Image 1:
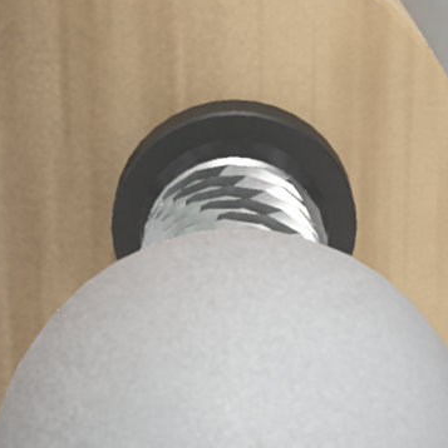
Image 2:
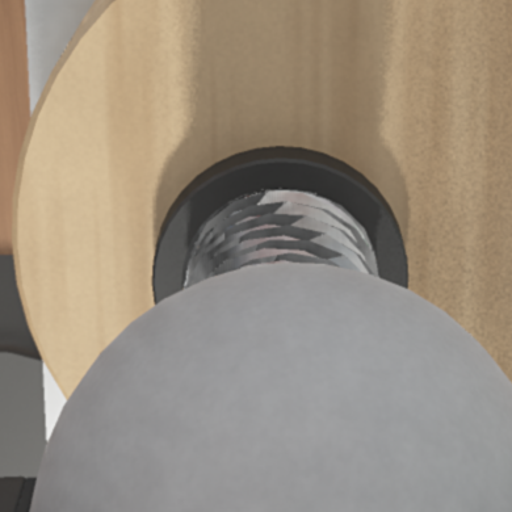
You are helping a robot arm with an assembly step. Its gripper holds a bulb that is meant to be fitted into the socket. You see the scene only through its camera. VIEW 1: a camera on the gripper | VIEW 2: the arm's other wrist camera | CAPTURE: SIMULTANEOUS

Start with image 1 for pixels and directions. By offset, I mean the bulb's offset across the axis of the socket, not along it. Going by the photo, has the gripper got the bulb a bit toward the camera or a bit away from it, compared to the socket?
A bit away from the camera, 1.2 mm.
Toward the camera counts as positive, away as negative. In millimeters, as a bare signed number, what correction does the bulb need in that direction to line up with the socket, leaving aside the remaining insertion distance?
1.2
